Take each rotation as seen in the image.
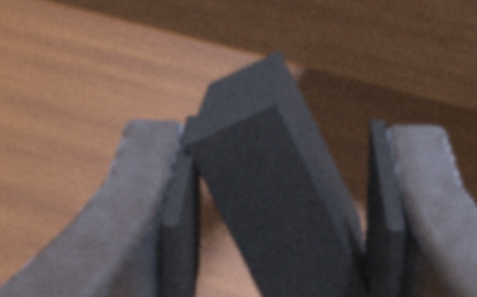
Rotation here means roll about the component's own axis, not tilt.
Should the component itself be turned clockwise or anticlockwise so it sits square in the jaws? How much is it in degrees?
Clockwise, 27 degrees

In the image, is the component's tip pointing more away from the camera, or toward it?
Away

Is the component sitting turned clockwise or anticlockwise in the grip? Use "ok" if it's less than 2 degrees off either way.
Anticlockwise
